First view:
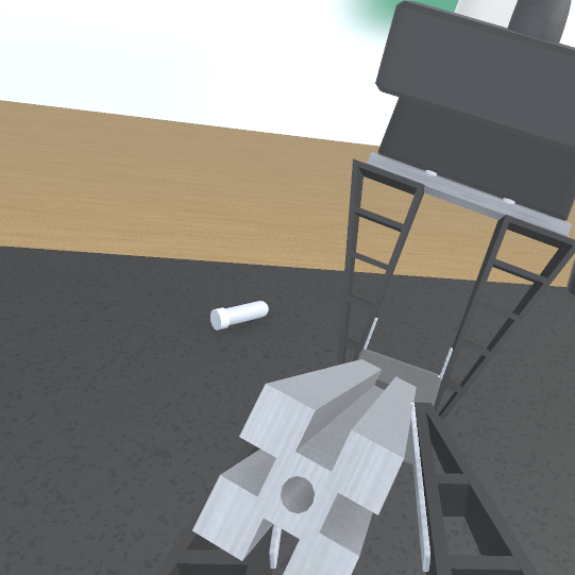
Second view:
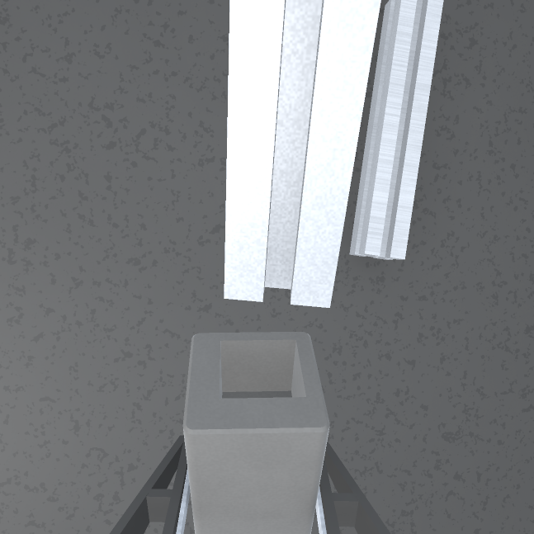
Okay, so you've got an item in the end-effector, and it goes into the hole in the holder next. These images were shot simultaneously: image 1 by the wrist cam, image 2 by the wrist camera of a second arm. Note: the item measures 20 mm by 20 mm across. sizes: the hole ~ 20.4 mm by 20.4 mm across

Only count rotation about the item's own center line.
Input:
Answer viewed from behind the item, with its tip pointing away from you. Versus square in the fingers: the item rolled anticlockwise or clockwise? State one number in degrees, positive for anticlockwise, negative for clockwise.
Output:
-25
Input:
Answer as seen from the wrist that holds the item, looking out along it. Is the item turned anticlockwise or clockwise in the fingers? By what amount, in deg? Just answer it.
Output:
Clockwise, 25°
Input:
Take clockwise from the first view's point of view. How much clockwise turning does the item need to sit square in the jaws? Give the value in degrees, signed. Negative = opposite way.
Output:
-25
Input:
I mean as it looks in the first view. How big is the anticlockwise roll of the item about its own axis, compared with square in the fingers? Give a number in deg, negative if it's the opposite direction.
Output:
-25
